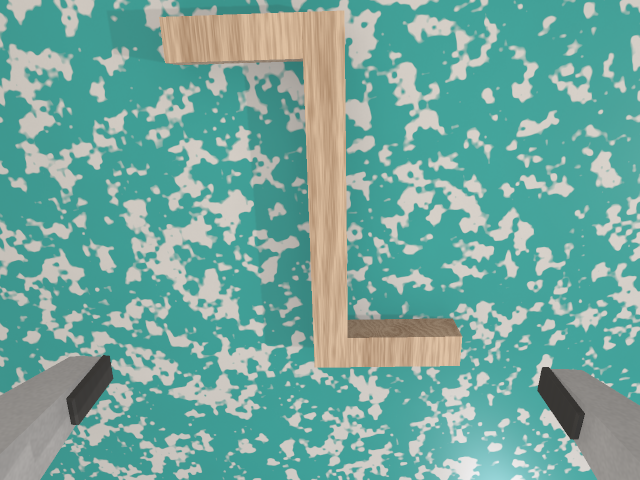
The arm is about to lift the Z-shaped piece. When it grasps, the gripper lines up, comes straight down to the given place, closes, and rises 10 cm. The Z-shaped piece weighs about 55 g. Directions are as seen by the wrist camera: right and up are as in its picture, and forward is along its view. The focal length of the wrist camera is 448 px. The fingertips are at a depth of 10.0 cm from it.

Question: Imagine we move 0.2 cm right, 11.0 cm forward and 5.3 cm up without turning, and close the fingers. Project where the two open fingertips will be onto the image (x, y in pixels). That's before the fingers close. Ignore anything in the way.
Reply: (224, 186) and (426, 191)

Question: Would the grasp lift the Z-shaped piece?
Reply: Yes.
